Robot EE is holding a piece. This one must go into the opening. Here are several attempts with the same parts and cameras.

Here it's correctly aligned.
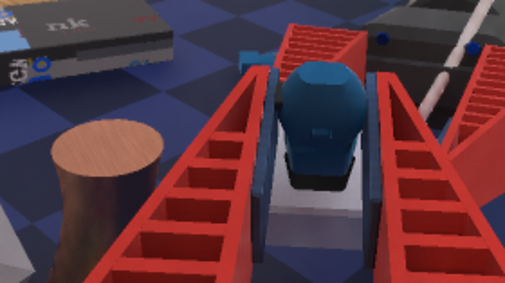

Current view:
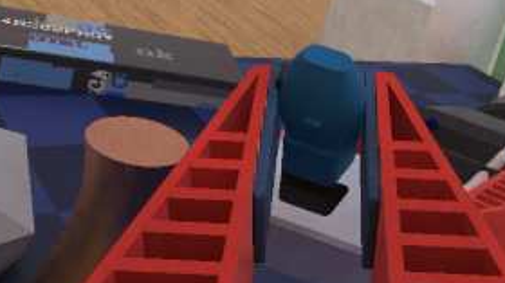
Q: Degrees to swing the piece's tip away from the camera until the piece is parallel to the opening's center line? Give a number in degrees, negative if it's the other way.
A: -0.1

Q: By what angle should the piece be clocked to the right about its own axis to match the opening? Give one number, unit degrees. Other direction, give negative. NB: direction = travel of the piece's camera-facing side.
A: 0.0

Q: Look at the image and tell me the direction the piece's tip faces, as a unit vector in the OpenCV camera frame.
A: [-0.09, 0.71, 0.70]

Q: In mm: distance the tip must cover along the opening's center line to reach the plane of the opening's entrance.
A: 11.3 mm

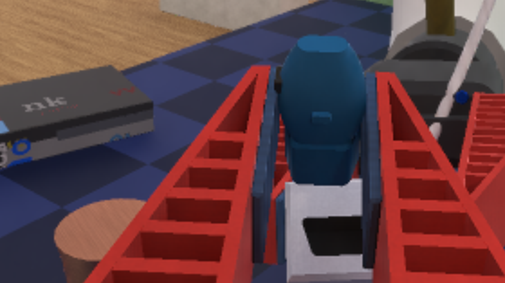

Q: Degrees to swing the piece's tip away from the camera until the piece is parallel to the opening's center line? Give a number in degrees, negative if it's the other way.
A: 12.6

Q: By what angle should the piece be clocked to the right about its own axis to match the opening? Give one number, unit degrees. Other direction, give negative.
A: 5.3

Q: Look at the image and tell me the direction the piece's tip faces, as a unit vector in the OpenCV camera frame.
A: [-0.01, 0.81, 0.59]

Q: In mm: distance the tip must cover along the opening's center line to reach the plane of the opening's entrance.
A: 20.1 mm

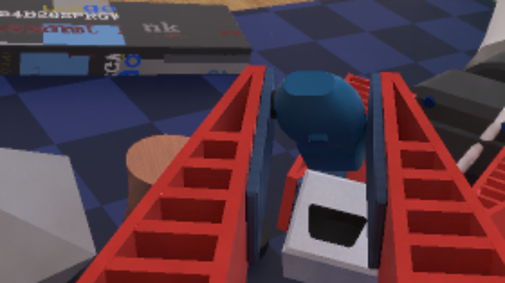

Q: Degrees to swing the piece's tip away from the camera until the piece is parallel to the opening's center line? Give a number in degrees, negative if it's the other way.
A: -6.1

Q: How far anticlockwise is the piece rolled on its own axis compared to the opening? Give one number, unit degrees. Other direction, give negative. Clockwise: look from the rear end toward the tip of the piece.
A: 9.4

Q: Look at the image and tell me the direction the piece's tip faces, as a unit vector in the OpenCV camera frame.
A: [0.15, 0.53, 0.84]

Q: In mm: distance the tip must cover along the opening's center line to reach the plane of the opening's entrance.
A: 45.7 mm

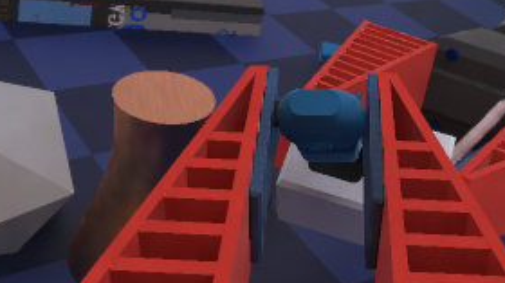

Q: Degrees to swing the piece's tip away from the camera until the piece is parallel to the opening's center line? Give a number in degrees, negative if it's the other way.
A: -15.5

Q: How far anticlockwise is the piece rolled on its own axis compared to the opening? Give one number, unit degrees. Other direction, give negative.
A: 14.6

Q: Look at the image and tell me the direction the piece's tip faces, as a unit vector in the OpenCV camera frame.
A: [0.09, 0.38, 0.92]

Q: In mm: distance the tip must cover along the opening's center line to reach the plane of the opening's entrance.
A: 8.2 mm
